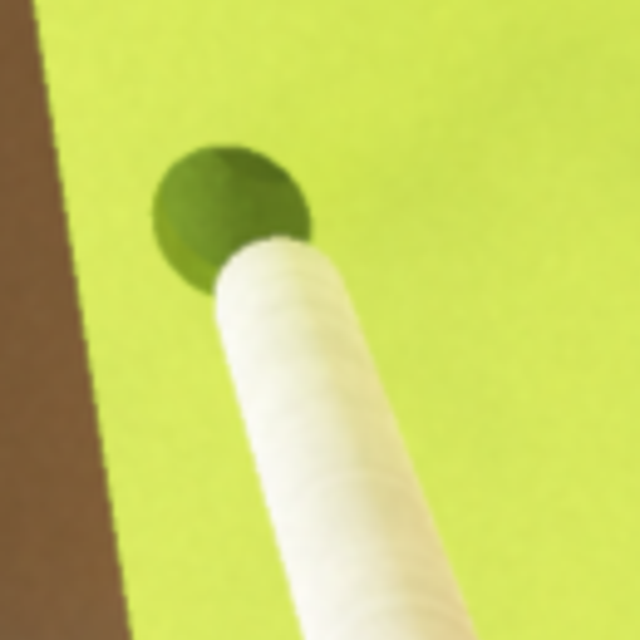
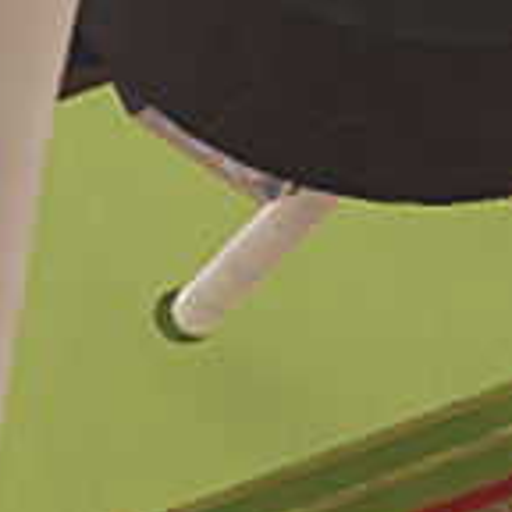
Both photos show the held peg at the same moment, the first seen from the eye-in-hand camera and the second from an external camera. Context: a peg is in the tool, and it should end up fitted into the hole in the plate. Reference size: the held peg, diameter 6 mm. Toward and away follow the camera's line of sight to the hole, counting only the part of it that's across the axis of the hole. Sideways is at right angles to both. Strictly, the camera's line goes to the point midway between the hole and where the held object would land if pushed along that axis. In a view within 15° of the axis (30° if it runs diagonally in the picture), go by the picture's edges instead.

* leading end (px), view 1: [281, 303]
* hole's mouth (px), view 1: [232, 224]
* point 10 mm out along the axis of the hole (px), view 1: [207, 296]
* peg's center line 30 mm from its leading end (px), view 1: [368, 568]
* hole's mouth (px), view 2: [183, 316]
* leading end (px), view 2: [196, 311]
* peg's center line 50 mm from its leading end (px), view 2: [295, 212]
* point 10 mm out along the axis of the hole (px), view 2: [194, 282]
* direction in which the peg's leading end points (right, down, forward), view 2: [-0.22, 0.37, 0.90]
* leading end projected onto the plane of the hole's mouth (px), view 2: [187, 339]
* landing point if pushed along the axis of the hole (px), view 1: [299, 243]

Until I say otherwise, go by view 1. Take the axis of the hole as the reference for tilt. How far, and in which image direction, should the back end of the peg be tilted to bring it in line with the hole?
11° to the left

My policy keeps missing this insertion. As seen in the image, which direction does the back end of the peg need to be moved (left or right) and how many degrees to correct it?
Left, 11 degrees

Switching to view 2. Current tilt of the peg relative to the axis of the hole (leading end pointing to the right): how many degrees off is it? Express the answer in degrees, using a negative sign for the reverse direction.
-8

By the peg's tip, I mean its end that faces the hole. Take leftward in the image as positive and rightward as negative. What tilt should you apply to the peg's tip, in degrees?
-8°
